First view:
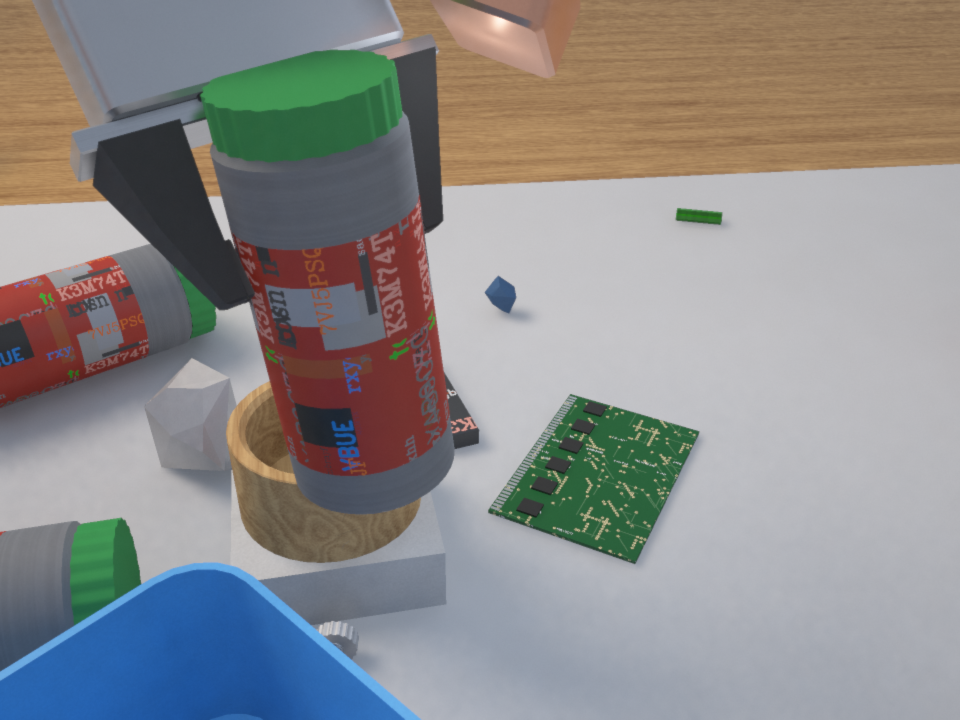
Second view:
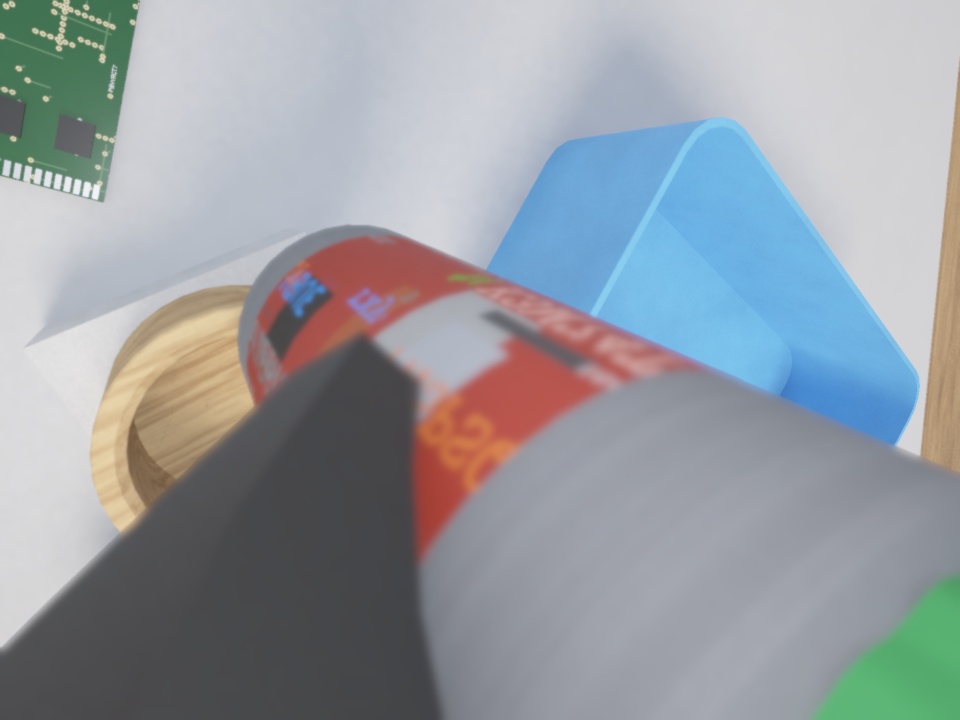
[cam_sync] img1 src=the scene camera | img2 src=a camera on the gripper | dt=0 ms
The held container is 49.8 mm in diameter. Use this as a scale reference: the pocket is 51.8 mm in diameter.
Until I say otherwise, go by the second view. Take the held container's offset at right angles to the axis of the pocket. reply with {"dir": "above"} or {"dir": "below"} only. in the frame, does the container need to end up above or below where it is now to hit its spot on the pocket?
{"dir": "below"}
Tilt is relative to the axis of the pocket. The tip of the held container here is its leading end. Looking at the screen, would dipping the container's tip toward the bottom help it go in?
Yes
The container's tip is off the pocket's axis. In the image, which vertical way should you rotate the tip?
Down
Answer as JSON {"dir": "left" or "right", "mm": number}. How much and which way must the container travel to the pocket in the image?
{"dir": "left", "mm": 21.9}
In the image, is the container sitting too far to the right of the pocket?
Yes
